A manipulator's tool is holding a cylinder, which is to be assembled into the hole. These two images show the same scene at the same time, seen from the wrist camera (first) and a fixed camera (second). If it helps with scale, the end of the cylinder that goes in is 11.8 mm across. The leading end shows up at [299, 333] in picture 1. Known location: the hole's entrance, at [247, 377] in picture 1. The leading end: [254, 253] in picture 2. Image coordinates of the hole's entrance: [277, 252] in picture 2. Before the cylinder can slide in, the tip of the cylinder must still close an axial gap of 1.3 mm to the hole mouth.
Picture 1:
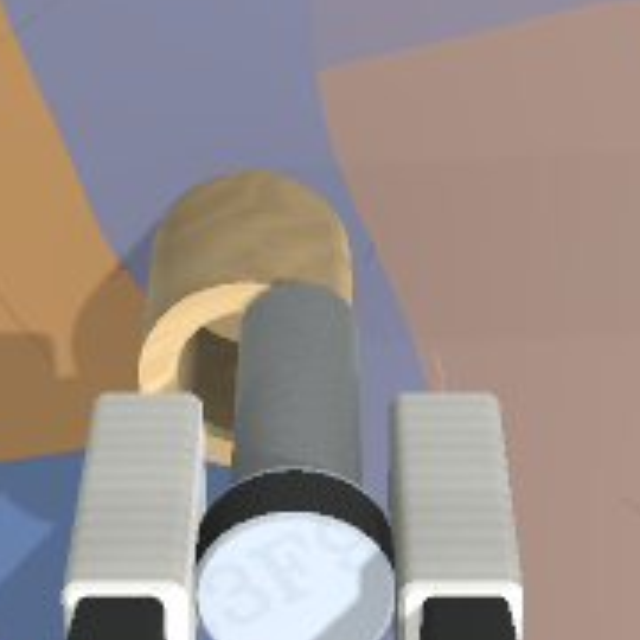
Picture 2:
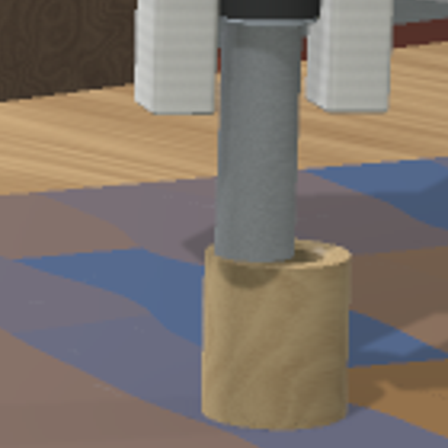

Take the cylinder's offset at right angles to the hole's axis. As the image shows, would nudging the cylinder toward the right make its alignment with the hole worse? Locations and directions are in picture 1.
Yes
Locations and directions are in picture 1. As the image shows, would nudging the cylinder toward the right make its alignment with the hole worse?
Yes
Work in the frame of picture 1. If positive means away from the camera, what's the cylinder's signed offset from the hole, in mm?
-6.1 mm
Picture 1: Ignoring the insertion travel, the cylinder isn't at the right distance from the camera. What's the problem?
It's too close to the camera.
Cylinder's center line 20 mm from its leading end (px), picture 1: [297, 446]
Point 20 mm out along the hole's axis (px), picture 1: [243, 492]
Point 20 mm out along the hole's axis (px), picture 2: [280, 121]
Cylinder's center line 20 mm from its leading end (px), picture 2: [258, 120]
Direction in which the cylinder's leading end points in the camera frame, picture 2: [-0.02, 0.98, 0.17]
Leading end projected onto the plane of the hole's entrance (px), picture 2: [253, 262]
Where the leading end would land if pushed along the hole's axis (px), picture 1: [299, 326]
